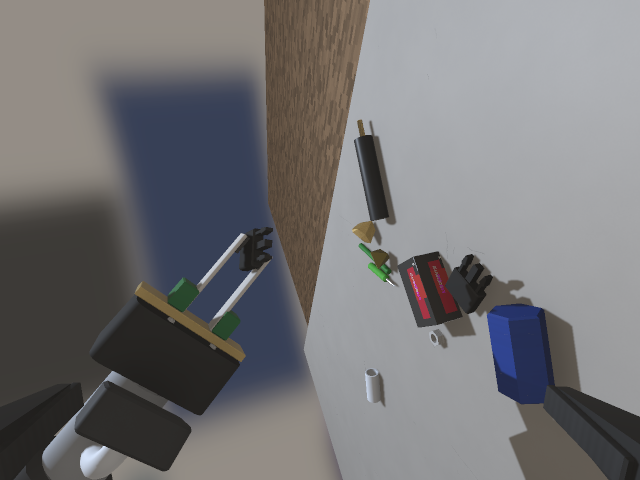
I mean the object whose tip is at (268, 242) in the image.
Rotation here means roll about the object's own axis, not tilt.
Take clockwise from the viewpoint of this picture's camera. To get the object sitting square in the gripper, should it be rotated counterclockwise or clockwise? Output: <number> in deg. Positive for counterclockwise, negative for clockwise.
-30.4
